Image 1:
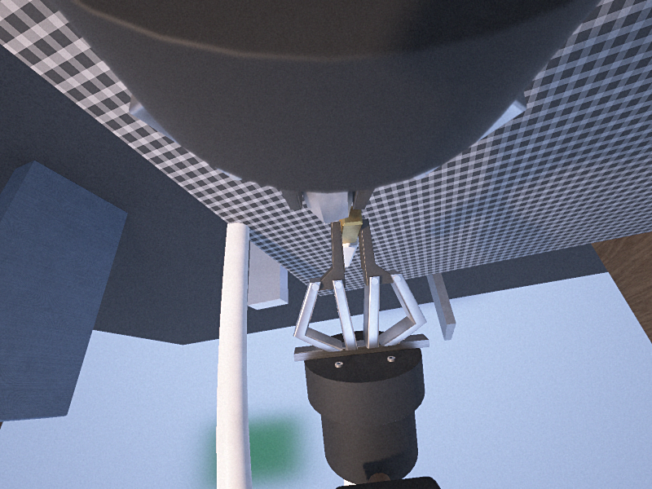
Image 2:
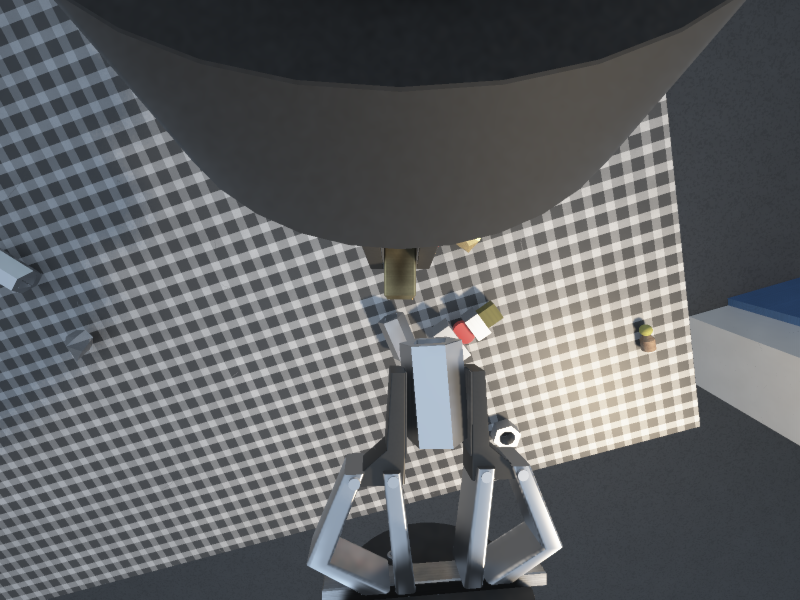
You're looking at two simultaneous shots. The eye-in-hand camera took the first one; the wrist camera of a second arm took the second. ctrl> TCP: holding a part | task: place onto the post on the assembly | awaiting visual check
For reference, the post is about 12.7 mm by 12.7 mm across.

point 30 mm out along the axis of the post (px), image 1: (356, 194)
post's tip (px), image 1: (351, 214)
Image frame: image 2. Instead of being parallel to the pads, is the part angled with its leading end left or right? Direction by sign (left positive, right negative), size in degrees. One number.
+5
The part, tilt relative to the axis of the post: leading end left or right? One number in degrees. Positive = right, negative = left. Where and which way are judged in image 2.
-5
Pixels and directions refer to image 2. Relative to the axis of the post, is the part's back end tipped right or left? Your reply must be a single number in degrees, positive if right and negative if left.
+5
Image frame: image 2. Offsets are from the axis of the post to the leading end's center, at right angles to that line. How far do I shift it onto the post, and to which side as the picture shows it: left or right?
12.7 mm to the left
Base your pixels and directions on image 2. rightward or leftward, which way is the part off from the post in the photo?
rightward
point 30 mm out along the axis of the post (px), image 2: (399, 371)
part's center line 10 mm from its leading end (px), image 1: (329, 194)
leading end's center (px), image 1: (331, 201)
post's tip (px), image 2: (399, 299)
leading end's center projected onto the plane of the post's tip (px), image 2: (430, 299)
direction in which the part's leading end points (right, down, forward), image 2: [-0.08, -1.00, -0.02]
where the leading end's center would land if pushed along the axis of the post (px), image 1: (330, 213)
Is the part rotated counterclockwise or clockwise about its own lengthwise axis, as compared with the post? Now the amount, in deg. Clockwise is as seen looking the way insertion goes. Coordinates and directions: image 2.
counterclockwise, 9 degrees
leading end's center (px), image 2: (430, 341)
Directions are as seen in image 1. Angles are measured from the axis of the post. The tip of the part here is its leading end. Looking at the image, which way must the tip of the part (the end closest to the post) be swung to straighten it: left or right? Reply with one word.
left
